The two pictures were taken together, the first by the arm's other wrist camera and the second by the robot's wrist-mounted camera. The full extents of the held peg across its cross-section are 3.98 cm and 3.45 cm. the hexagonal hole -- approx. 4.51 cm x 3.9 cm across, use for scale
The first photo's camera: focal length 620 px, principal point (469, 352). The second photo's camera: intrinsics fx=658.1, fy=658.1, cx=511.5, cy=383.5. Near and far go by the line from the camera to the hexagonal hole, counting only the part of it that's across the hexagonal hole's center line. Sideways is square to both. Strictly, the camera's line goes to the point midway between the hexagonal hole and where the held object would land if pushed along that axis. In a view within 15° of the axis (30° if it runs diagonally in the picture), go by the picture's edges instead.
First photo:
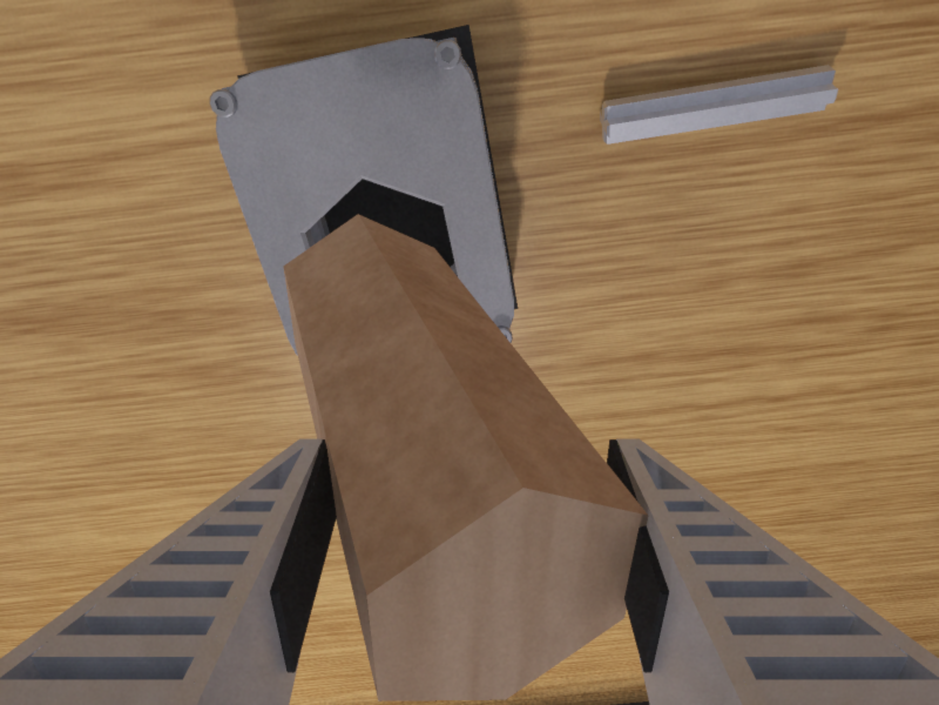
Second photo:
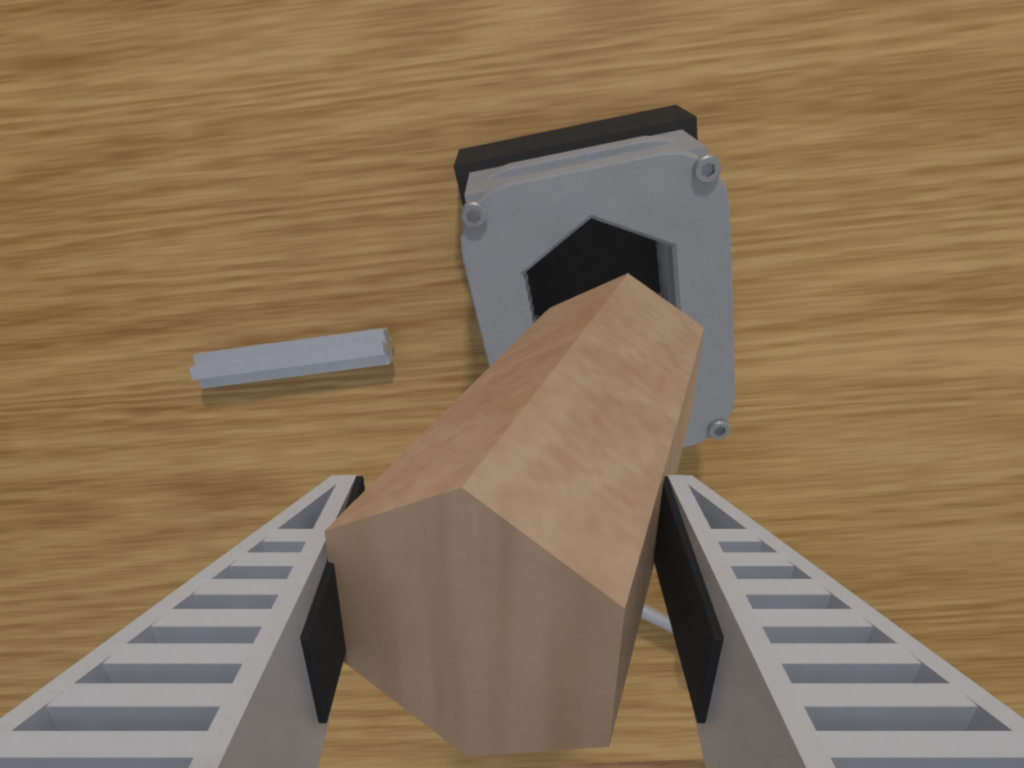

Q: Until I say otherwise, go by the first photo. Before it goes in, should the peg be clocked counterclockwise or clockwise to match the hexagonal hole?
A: counterclockwise

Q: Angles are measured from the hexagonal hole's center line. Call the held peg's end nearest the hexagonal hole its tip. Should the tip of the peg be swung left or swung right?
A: It should be swung right.

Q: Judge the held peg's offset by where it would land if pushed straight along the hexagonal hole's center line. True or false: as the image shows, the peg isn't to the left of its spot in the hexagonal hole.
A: False

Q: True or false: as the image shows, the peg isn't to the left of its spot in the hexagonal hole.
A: False

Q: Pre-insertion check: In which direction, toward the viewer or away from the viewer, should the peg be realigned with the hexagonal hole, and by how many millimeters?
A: Away from the viewer, 1.0 mm

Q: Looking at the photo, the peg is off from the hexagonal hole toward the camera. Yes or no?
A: Yes

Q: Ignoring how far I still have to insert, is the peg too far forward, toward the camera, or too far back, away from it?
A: It's too far forward.
